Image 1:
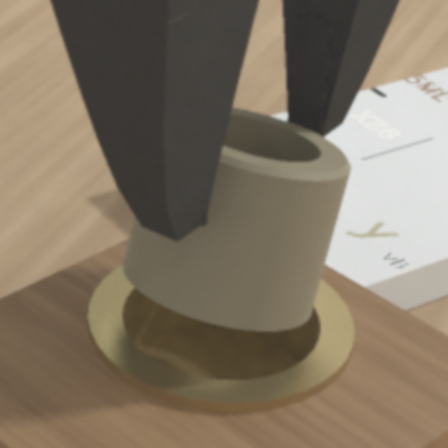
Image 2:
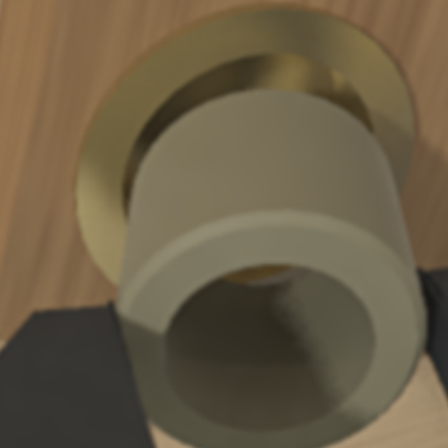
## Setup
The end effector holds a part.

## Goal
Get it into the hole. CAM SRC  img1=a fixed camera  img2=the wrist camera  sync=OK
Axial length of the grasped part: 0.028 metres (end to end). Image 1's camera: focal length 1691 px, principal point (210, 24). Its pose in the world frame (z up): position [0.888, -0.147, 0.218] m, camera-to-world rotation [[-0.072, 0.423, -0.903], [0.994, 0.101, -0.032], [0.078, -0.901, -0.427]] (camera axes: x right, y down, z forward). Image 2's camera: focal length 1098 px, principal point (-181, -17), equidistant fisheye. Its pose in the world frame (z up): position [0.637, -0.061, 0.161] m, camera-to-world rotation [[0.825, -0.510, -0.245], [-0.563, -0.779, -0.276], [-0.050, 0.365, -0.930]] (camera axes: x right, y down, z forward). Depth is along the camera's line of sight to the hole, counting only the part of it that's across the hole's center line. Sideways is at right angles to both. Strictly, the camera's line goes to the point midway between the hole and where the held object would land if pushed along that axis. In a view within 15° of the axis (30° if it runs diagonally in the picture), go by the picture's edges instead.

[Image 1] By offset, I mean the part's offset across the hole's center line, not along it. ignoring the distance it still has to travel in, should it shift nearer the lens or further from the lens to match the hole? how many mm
nearer the lens, 1 mm
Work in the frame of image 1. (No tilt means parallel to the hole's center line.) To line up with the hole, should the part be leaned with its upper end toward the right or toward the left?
Its upper end should be leaned toward the left.
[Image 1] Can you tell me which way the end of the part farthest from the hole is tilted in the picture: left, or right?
Right
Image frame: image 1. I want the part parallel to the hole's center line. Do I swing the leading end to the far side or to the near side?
far side
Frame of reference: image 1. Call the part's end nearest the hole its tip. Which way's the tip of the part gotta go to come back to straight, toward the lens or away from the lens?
Away
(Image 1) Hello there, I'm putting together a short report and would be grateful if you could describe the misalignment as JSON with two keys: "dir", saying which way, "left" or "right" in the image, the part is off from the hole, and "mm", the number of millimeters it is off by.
{"dir": "left", "mm": 1}
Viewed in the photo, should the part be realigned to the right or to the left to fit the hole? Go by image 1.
Right
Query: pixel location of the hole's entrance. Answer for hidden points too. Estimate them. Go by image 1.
(221, 318)
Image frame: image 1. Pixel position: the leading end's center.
(217, 286)
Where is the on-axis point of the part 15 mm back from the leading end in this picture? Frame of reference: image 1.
(237, 208)
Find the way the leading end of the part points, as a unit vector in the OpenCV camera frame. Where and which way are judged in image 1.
[-0.24, 0.95, 0.21]
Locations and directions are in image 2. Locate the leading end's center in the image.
(263, 211)
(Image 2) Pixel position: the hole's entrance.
(252, 176)
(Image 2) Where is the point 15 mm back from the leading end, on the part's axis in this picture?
(266, 279)
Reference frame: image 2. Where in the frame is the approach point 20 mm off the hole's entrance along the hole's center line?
(299, 264)
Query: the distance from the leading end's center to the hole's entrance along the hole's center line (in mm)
6 mm
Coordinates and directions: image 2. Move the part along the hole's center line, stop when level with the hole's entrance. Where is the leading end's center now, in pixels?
(249, 186)
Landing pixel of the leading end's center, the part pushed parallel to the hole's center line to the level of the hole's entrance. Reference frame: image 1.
(214, 314)
